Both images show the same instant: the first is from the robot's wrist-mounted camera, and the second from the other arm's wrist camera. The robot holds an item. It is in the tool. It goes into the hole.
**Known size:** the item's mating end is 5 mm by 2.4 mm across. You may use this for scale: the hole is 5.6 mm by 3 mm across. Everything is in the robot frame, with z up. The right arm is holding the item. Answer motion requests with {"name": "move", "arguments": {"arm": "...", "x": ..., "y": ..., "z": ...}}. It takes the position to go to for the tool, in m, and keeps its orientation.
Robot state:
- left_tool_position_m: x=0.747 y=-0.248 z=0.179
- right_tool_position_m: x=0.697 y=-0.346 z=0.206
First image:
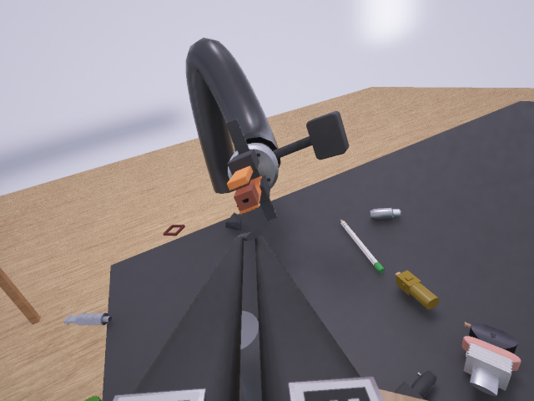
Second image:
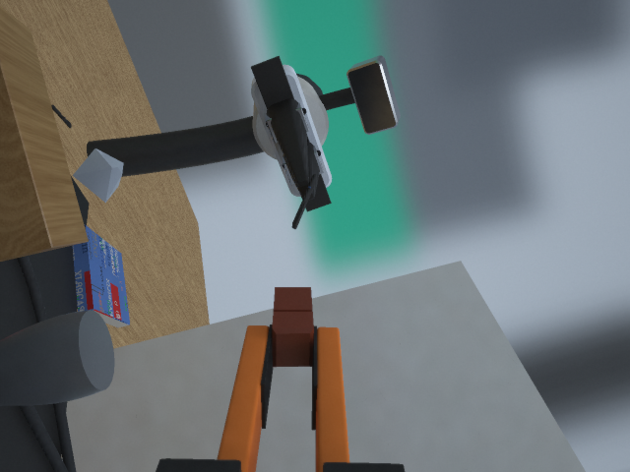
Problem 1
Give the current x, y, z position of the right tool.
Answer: x=0.697 y=-0.346 z=0.206
